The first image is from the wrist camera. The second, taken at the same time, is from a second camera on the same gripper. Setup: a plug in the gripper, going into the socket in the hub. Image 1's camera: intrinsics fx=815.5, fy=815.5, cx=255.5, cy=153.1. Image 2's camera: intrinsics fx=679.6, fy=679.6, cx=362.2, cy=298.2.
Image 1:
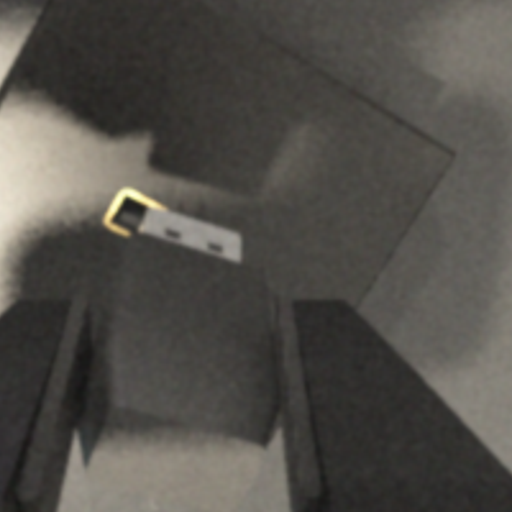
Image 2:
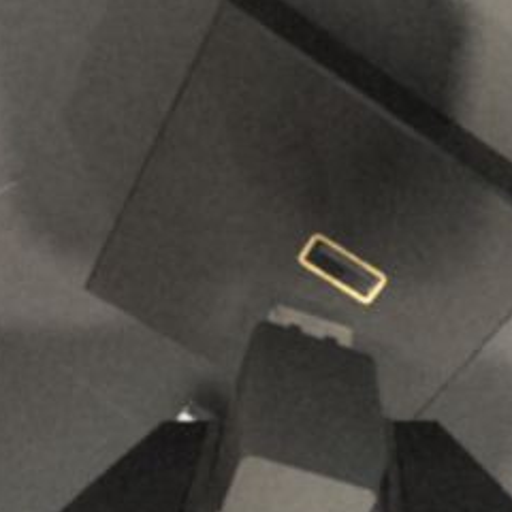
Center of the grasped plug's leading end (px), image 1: (189, 233)
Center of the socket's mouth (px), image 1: (155, 226)
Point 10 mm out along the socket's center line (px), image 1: (163, 254)
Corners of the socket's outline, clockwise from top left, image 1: (125, 192), (202, 231), (184, 259), (107, 222)
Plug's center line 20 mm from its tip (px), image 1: (183, 327)
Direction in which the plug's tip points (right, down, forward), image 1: [-0.05, -0.39, 0.92]
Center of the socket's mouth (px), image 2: (342, 269)
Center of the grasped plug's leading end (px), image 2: (308, 329)
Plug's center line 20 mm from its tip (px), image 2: (304, 401)
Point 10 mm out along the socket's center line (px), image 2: (332, 299)
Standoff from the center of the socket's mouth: 12.8 mm
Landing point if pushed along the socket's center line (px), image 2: (324, 287)
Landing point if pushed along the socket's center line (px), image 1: (176, 200)

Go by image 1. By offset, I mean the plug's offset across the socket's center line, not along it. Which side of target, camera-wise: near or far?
Near.

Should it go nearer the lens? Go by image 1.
No

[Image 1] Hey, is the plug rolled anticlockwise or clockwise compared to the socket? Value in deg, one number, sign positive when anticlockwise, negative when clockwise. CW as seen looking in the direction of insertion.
11

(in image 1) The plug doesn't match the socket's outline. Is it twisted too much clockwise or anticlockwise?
anticlockwise

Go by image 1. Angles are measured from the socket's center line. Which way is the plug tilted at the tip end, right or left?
Right

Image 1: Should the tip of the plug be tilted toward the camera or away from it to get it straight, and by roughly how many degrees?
Away from the camera, 4°

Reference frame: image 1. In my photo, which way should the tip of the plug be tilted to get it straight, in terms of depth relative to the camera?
Away from the camera

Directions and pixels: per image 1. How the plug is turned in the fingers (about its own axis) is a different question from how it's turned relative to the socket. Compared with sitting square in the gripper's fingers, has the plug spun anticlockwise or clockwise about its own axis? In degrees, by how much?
20 deg clockwise

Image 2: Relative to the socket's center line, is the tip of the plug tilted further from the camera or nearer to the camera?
Further

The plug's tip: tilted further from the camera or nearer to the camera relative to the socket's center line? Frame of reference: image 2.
Further
